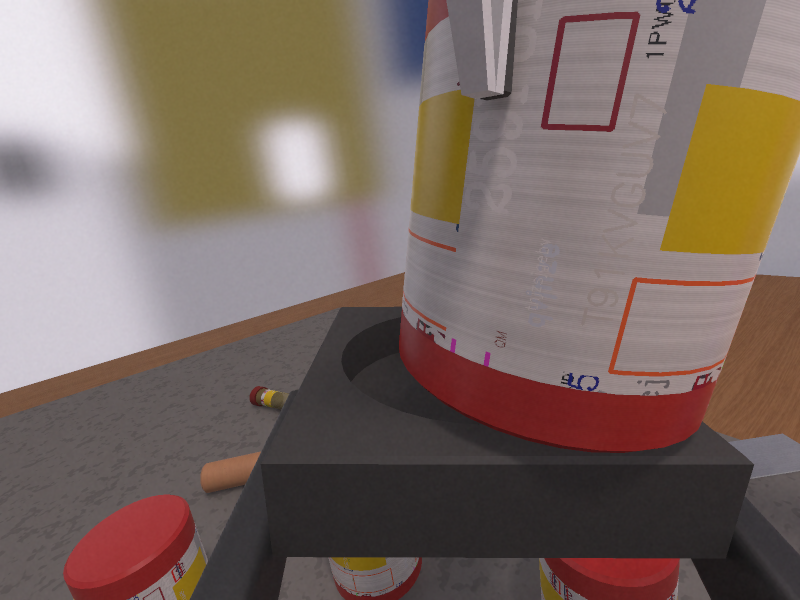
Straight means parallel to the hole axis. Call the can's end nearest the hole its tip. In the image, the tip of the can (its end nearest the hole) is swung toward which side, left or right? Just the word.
left

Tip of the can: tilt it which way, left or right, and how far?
5° to the right

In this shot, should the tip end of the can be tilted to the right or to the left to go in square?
It should be tilted to the right.

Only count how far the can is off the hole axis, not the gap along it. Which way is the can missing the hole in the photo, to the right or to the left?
It's missing it to the right.

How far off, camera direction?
9.9 mm too close to the camera.

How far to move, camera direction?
9.9 mm away from the camera.
